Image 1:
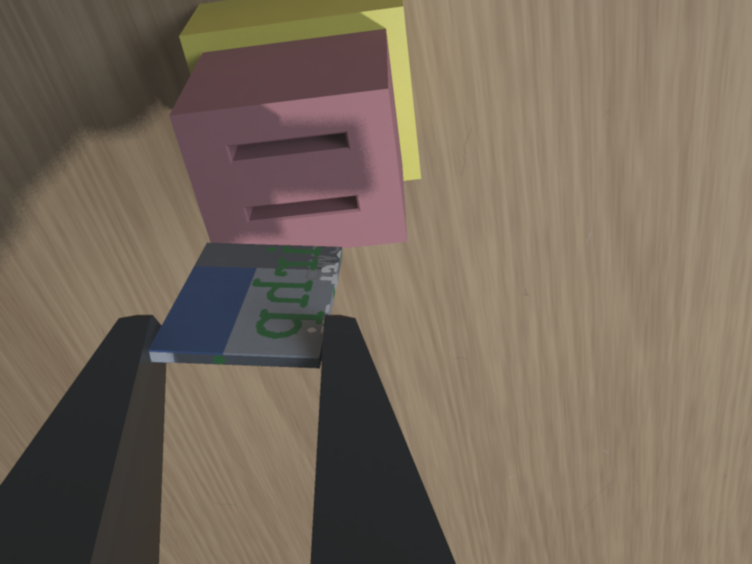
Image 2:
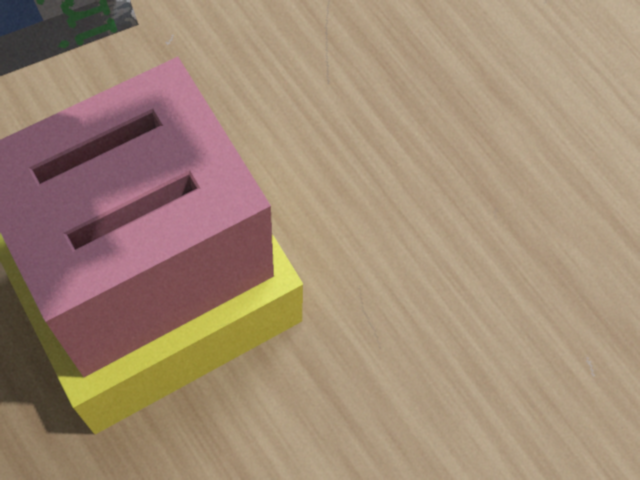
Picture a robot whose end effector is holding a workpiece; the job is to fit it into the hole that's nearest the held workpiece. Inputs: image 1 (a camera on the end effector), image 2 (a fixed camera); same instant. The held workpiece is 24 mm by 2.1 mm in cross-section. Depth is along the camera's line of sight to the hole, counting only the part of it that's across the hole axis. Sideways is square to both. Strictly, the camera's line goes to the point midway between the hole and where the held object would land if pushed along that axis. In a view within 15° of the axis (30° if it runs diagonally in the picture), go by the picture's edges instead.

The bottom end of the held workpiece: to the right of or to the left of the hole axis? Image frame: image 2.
Right
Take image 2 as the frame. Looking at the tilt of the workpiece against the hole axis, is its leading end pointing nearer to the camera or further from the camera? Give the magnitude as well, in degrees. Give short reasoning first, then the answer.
If it were straight, the workpiece would be seen about 36° from end-on
It's seen about 42° from end-on
Its rear end leans 42 - 36 = 6° further from the camera, so its leading end points nearer to the camera
Answer: Nearer, 6°
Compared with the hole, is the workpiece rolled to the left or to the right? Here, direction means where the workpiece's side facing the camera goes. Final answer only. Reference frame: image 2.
Left
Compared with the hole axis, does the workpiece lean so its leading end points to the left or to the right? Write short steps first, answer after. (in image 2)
Leading end at (66, 47)
10 mm back along its center line: (47, 5)
If it were straight, that would be at (53, 9)
The difference has a component of 4.1 px to the left
At about 6.72 px/mm, that's 4.1 / 6.72 = 0.6 mm
Its rear end leans asin(0.6 / 10) = 3° that way, so its leading end points to the right
Answer: Right
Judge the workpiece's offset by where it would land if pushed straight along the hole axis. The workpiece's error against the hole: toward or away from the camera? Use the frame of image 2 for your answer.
Toward
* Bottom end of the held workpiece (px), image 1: (274, 249)
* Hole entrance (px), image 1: (288, 148)
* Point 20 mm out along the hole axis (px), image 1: (277, 196)
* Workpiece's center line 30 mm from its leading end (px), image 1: (236, 351)
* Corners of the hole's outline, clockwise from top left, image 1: (228, 147), (345, 133), (347, 148), (232, 162)
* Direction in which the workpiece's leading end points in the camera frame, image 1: [0.06, -0.52, 0.85]
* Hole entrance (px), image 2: (96, 146)
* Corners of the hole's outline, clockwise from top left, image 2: (31, 168), (151, 111), (160, 124), (39, 183)
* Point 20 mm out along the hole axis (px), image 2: (76, 91)
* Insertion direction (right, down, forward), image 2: [-0.02, 0.39, 0.92]
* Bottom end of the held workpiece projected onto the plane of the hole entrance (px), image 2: (104, 152)
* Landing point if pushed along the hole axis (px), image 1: (293, 155)
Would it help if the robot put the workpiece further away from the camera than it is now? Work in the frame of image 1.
No
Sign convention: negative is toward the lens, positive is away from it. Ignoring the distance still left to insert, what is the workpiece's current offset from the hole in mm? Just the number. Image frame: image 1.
1.4
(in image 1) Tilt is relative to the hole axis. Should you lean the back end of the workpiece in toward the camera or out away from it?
away
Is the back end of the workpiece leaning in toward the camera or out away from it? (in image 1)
toward
